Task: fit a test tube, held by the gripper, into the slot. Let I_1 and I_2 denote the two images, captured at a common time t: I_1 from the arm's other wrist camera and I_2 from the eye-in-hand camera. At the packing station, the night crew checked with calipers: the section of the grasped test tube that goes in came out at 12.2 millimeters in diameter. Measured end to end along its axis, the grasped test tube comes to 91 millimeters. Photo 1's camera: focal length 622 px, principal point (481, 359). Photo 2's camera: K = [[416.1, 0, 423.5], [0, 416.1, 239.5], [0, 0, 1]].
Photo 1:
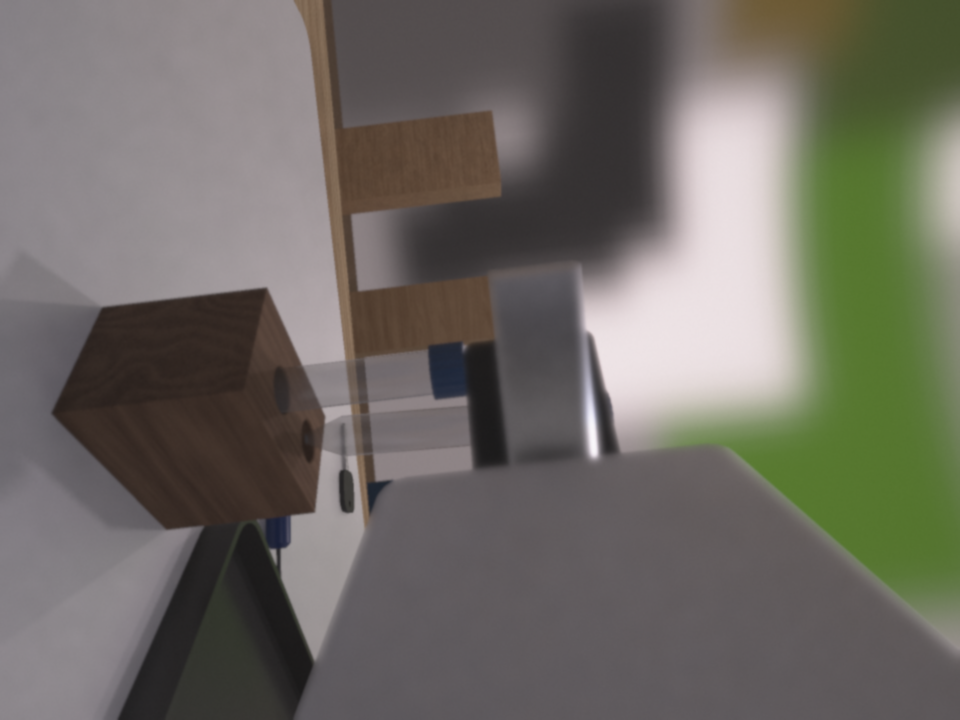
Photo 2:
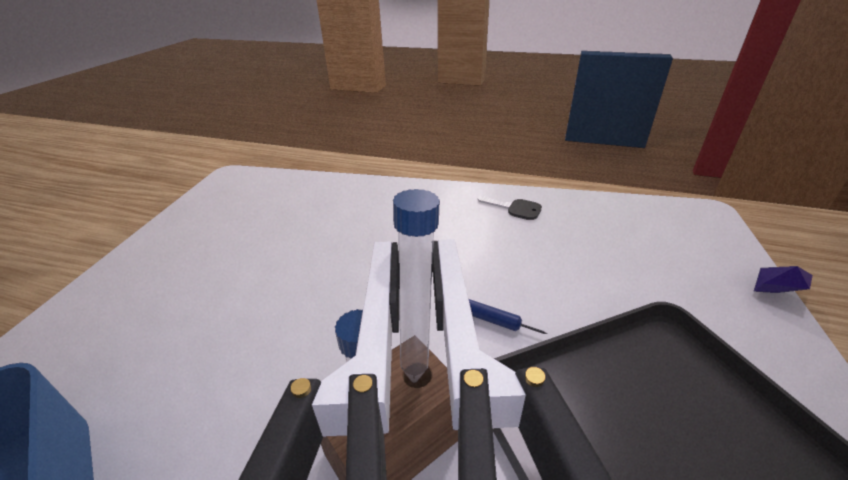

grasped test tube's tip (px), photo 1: (306, 439)
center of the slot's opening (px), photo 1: (308, 441)
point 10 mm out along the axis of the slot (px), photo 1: (341, 437)
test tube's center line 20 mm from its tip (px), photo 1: (373, 433)
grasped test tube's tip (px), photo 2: (414, 379)
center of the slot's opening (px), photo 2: (417, 374)
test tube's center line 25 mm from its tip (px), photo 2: (414, 341)
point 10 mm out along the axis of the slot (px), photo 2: (416, 361)
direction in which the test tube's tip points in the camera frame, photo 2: [-0.02, 0.82, 0.57]
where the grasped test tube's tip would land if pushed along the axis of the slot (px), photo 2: (414, 379)
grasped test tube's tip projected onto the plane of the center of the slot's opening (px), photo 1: (305, 439)
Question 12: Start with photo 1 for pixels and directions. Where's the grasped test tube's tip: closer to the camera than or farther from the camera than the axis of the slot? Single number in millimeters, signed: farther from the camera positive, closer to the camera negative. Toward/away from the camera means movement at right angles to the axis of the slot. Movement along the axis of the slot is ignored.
-2.9
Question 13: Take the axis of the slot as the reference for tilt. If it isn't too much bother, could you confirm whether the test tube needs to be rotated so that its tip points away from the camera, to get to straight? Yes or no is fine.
Yes
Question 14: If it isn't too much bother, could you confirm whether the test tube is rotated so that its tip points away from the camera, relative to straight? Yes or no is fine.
No
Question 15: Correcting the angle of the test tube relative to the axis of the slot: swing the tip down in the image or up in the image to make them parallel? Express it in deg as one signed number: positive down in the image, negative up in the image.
2
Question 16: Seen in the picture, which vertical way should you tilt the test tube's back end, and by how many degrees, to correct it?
Up, 2°
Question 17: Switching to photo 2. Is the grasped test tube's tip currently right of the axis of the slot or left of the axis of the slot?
left
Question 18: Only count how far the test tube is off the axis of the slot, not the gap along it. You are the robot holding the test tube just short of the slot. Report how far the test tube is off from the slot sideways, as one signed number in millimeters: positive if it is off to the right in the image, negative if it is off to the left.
-1.6 mm
